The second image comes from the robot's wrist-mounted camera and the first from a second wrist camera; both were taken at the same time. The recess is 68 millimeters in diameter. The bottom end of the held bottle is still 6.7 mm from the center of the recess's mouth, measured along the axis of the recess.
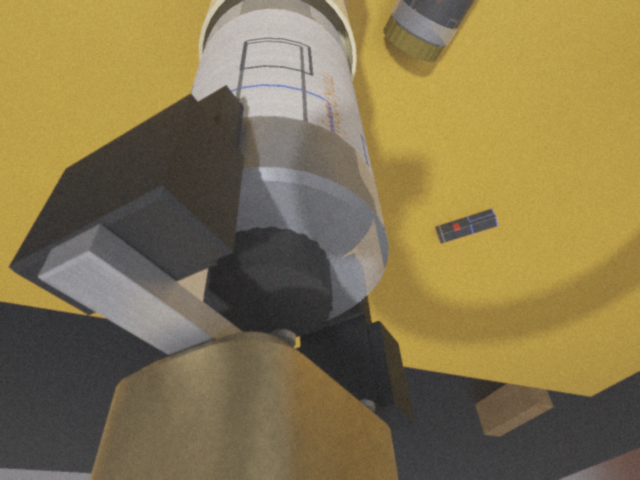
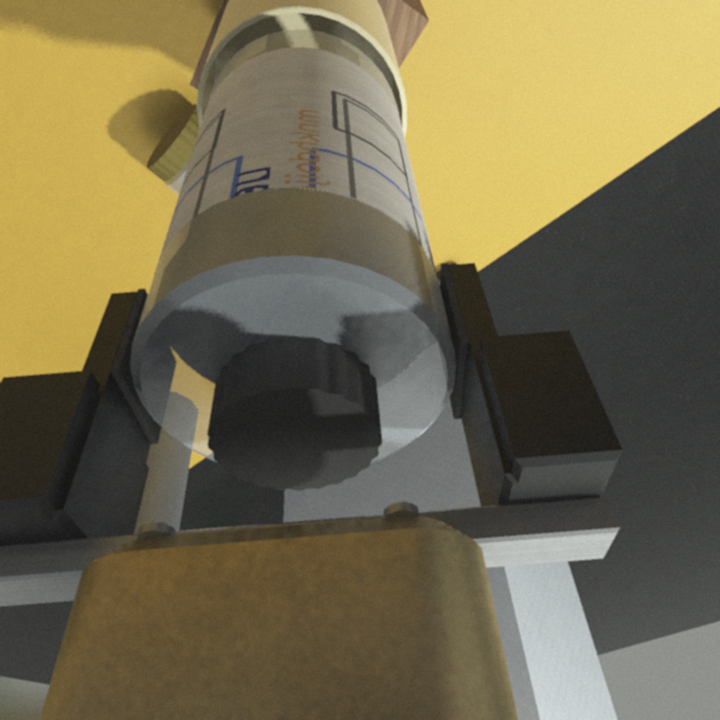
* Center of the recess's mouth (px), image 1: [278, 64]
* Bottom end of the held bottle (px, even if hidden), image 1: [276, 71]
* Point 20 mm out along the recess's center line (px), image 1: [278, 85]
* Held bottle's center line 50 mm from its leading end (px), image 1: [274, 133]
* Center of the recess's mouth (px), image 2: [303, 124]
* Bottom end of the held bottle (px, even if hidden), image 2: [304, 131]
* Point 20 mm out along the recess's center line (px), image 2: [302, 152]
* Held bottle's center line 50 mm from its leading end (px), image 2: [302, 213]
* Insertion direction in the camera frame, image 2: [-0.05, -0.72, 0.69]
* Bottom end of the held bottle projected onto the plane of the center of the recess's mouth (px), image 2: [305, 122]
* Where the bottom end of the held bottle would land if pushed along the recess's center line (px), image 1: [277, 64]
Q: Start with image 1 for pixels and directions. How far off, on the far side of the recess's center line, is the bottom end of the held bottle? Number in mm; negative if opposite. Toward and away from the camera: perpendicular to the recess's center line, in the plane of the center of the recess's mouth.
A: -0.1
